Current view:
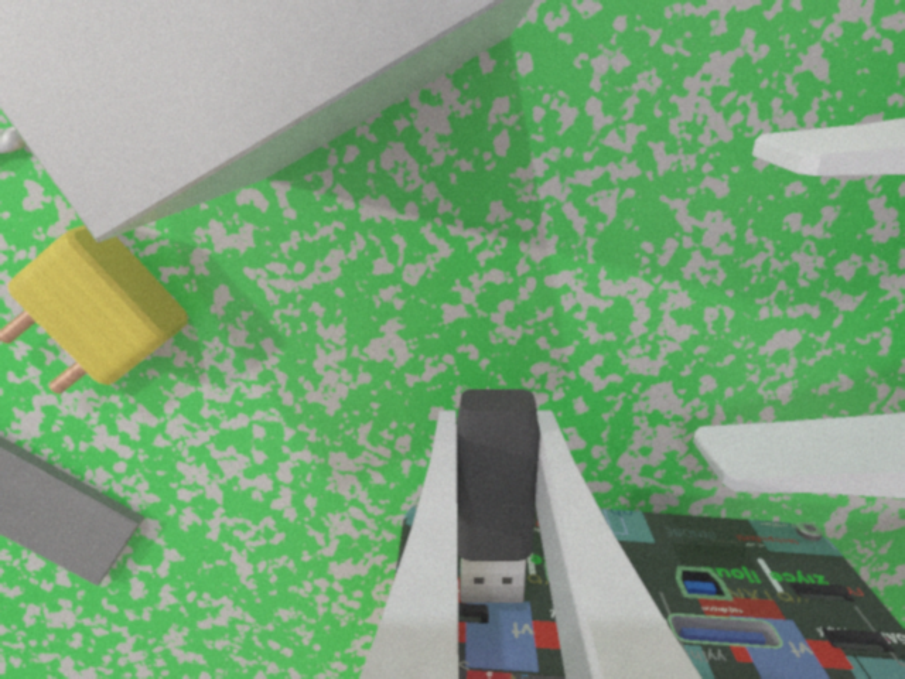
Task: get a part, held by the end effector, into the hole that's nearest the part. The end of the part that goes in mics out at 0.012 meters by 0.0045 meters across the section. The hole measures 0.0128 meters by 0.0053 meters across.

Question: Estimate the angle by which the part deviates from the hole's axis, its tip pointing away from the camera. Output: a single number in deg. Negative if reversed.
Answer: 4.3
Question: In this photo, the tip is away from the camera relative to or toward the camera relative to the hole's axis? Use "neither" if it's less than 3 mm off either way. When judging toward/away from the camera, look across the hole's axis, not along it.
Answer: neither
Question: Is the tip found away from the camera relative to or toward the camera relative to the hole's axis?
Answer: Toward
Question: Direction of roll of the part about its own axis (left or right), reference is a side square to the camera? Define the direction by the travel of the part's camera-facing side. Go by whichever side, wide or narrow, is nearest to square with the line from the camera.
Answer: Right
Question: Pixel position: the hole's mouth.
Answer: (457, 612)
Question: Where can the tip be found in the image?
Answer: (491, 594)
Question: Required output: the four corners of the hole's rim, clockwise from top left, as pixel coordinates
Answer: (426, 600), (488, 604), (489, 624), (424, 619)
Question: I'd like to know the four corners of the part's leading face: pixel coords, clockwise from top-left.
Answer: (460, 585), (521, 585), (523, 603), (460, 603)
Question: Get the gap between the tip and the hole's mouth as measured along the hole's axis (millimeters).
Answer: 7 mm
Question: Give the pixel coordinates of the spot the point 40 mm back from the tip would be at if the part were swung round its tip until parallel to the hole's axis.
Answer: (513, 407)
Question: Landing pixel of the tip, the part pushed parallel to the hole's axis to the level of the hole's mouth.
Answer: (488, 623)
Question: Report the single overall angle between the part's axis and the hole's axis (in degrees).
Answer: 5.6 degrees
